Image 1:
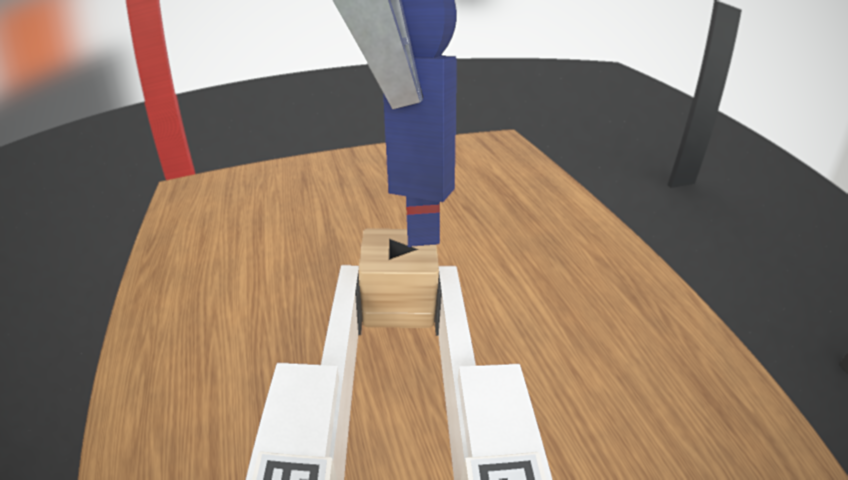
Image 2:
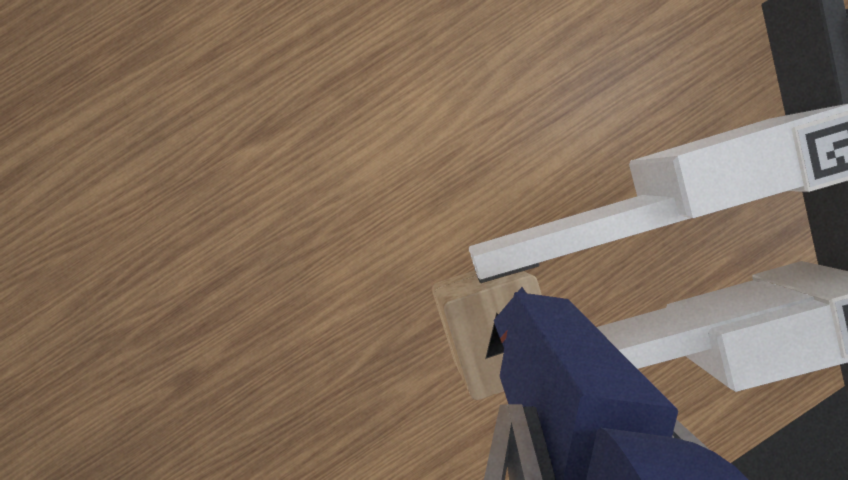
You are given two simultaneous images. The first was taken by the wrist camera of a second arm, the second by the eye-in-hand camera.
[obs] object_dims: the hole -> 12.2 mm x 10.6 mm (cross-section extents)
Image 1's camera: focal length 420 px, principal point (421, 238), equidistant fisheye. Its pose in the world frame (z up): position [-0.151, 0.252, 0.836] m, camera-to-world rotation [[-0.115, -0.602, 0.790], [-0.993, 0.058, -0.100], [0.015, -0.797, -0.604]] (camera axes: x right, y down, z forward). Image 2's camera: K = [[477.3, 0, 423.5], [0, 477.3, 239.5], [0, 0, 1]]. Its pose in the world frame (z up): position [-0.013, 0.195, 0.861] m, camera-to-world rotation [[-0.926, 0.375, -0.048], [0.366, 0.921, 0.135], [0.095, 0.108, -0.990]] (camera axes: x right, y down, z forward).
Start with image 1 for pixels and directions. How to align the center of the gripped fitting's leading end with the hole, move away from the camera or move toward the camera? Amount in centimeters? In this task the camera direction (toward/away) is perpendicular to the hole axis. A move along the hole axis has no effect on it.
Away, 0.37 cm

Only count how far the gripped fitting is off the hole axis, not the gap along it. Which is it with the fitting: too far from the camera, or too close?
Too close to the camera, 3.7 mm.

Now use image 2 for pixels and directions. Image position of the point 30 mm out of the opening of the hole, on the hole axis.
(542, 380)

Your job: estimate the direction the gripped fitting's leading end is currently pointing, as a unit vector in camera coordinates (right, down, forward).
[0.01, -0.17, 0.99]

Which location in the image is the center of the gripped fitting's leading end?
(517, 310)

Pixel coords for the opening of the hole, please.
(504, 338)

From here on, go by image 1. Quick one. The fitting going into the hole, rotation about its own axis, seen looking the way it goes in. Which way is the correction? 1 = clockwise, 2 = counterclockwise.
2

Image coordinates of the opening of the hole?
(398, 249)

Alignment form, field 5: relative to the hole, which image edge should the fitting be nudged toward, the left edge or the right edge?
Left edge

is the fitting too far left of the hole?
no

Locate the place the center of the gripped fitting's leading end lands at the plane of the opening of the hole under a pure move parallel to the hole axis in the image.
(421, 256)

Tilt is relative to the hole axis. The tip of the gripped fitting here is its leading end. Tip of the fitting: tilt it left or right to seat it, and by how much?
Left by 3°

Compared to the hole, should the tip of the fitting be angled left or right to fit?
Left.

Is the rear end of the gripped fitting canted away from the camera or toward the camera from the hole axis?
Away

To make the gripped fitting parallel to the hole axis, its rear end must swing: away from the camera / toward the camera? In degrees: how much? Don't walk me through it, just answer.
Toward, 7 degrees

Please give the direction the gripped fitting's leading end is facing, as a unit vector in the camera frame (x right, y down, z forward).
[0.02, 0.86, 0.51]

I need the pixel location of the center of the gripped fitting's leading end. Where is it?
(422, 241)

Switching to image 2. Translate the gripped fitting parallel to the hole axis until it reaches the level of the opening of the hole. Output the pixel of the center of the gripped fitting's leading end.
(509, 304)

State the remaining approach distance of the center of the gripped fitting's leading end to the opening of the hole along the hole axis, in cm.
0.70 cm

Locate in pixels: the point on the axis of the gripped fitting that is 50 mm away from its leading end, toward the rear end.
(578, 415)

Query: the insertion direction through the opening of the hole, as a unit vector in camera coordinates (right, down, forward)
[-0.09, -0.08, 0.99]
